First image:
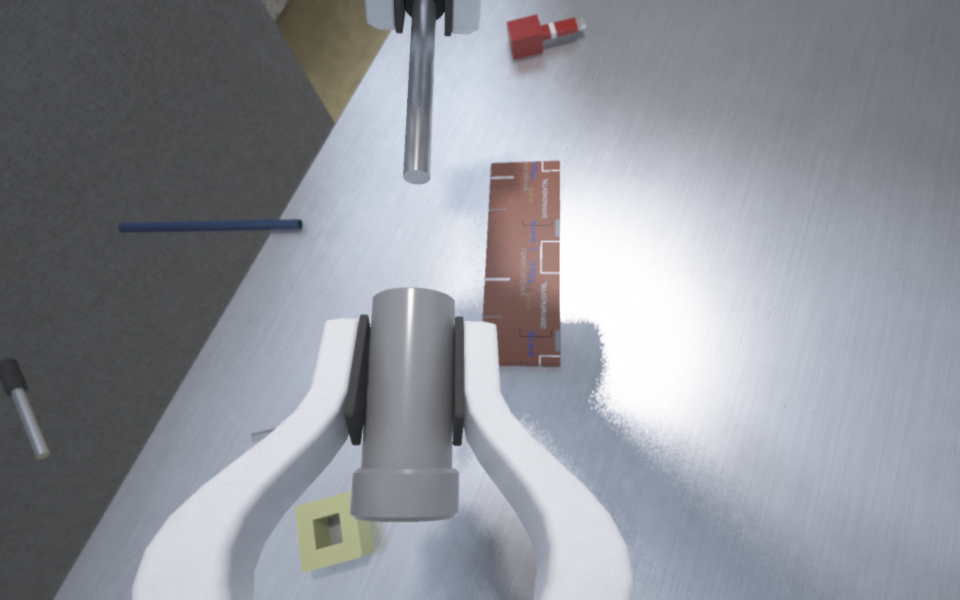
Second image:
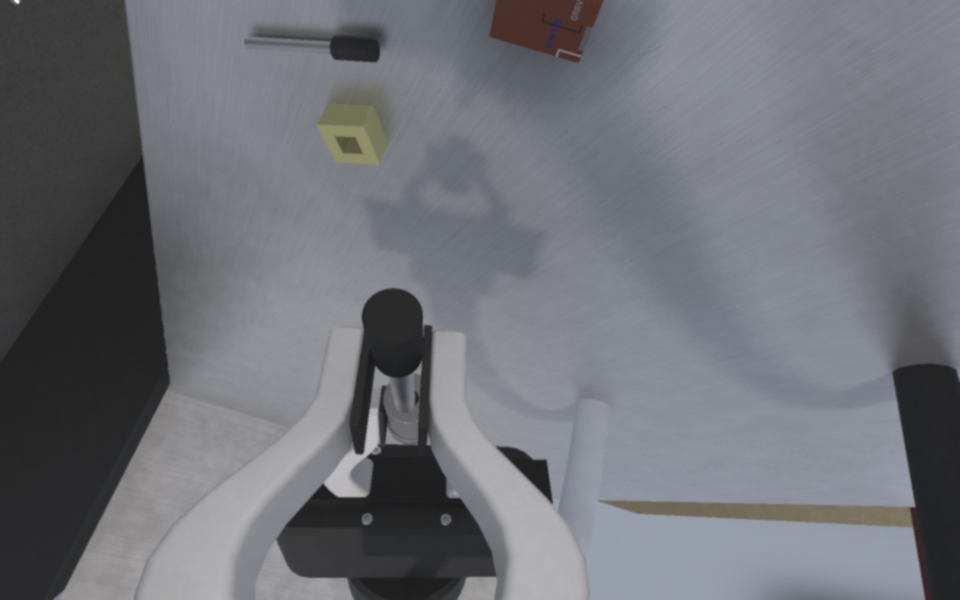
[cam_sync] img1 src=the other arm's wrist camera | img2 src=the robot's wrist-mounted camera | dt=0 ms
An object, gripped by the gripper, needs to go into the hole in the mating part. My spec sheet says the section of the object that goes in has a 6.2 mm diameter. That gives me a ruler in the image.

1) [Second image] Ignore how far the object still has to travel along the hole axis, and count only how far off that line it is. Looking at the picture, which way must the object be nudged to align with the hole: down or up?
Up
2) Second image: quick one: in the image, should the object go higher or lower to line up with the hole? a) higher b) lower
a
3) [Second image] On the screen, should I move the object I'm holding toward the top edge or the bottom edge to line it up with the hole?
top
